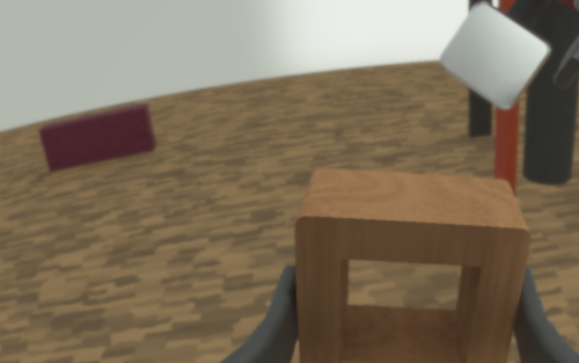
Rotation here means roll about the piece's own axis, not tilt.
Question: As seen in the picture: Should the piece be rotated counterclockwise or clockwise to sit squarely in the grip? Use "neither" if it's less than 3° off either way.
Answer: counterclockwise
